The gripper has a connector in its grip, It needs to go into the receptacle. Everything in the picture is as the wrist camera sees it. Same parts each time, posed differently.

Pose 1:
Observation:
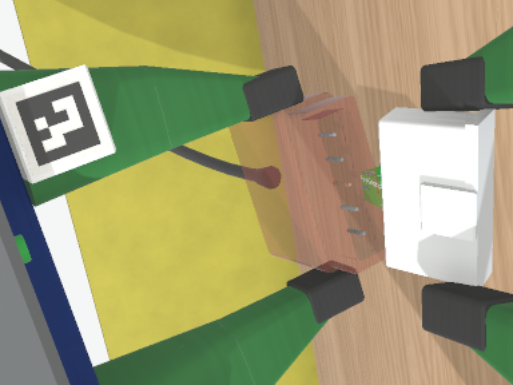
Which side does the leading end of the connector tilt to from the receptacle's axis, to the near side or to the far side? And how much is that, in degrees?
25° to the near side
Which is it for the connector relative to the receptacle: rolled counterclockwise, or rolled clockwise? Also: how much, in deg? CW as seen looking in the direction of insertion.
0°
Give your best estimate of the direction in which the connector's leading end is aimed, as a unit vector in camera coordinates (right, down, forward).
[-0.71, -0.12, 0.69]
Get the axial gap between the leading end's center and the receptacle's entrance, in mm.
12

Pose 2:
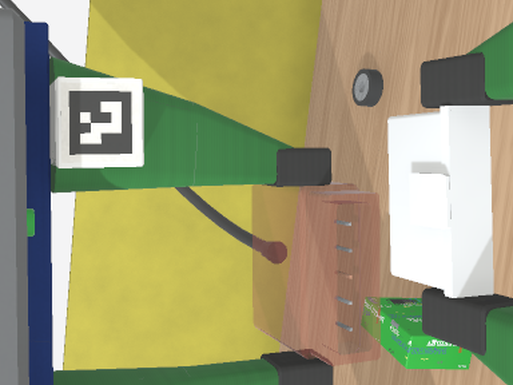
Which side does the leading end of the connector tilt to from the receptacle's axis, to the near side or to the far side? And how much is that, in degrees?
3° to the far side
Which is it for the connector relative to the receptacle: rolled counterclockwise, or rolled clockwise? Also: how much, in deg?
0°
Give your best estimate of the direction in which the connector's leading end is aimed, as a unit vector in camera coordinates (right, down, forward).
[-0.26, 0.02, 0.97]
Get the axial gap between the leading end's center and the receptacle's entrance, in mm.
11

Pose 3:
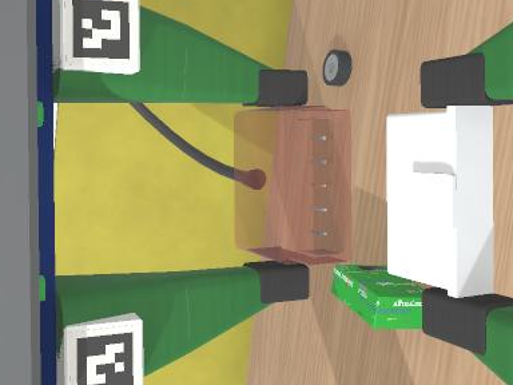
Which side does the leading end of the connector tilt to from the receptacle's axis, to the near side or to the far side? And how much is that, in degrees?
0°
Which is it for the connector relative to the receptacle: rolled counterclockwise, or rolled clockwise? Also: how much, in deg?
0°
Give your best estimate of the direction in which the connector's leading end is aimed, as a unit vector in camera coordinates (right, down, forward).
[-0.35, -0.01, 0.94]
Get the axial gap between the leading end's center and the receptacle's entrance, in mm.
24
